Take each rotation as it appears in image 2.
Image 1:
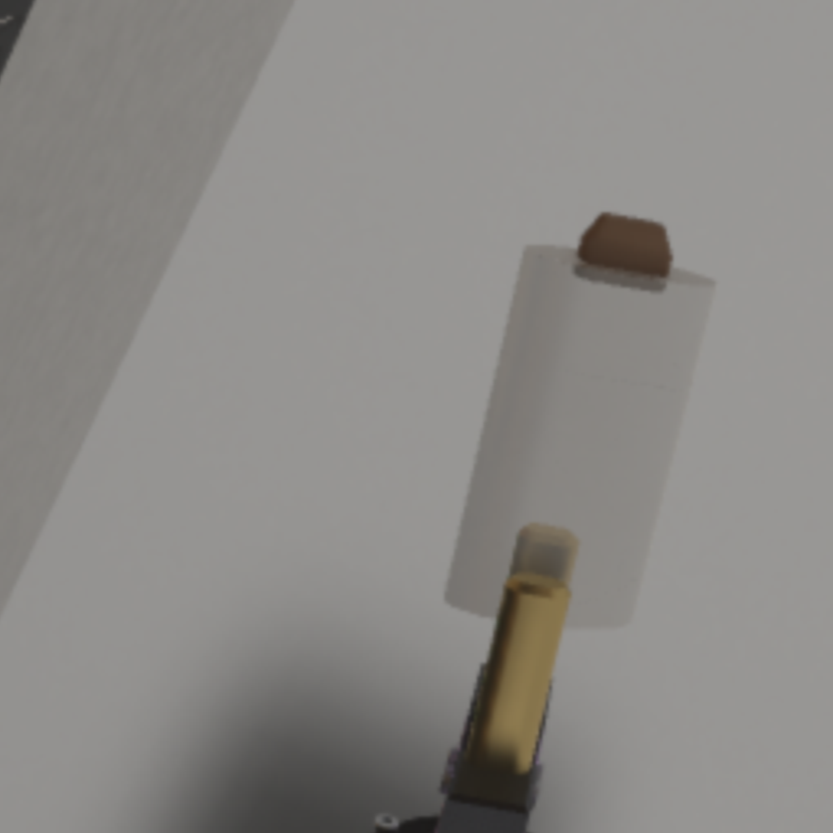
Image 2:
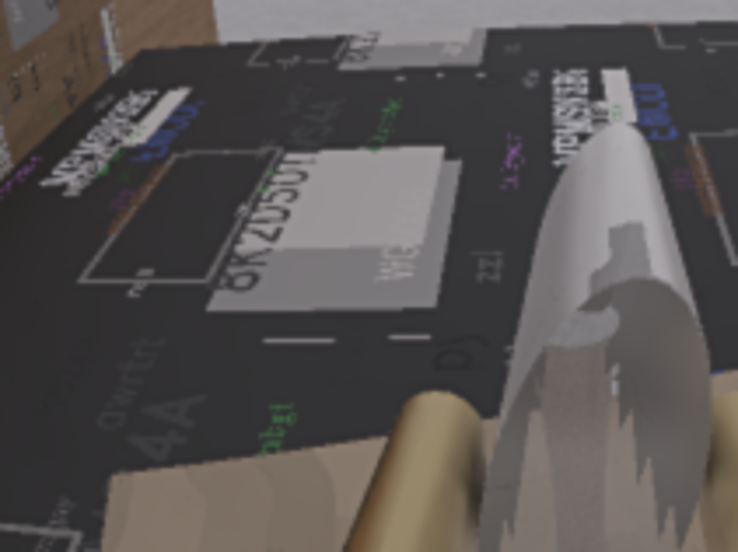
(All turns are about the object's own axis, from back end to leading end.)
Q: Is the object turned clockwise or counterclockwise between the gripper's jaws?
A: Clockwise
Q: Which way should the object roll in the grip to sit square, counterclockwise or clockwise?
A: Counterclockwise
